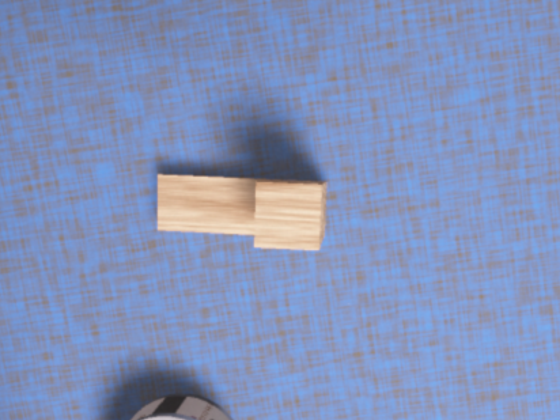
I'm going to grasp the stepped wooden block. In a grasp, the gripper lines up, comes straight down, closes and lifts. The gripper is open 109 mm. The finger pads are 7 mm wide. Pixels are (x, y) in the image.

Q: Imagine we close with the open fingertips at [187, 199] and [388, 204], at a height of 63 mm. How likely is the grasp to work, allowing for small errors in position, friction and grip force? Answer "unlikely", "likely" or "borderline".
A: borderline
